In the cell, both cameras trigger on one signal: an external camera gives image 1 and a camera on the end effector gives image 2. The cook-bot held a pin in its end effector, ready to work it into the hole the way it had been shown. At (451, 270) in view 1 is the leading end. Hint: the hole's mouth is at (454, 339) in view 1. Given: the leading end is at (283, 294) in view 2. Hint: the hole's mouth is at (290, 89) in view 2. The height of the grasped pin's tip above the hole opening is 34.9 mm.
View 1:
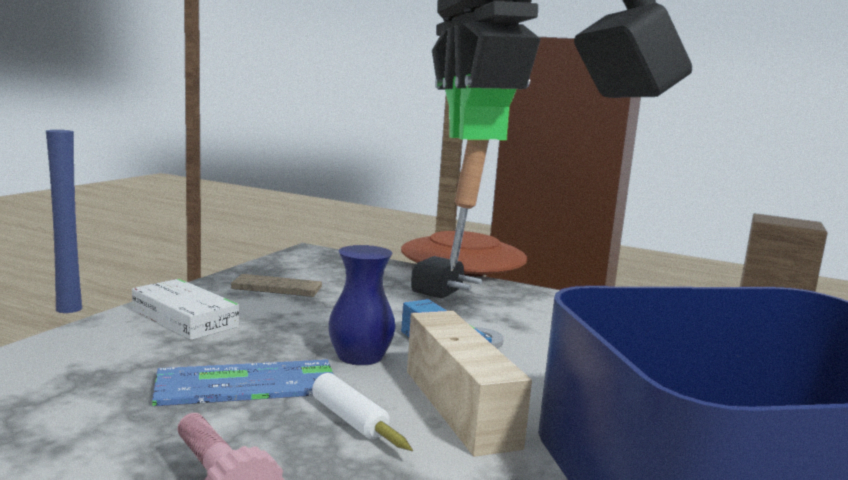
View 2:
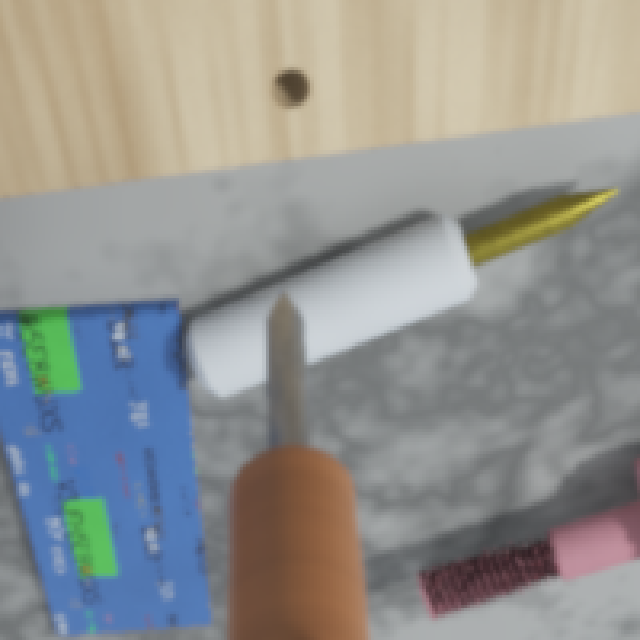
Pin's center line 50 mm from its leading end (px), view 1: (471, 172)
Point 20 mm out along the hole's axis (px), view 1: (457, 301)
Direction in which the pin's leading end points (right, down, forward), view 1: [-0.19, 0.97, 0.14]
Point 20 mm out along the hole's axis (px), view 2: (306, 183)
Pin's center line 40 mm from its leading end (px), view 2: (293, 539)
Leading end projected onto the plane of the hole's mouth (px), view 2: (260, 115)
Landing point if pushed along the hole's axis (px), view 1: (446, 336)
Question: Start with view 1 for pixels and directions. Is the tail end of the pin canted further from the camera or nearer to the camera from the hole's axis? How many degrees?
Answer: Further, 6°
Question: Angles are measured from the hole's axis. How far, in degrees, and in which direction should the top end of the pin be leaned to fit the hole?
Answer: 7° to the left
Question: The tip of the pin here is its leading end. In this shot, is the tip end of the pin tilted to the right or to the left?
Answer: It's tilted to the left.
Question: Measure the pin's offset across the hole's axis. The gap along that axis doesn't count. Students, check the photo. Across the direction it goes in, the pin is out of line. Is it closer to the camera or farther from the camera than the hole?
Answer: Farther
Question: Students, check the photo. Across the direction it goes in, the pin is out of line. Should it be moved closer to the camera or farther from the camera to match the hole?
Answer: Closer
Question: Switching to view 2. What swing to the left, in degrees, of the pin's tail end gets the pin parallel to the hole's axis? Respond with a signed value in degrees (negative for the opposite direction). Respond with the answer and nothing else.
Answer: -2
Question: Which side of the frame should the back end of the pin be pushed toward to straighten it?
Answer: Right
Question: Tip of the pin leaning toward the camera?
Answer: No
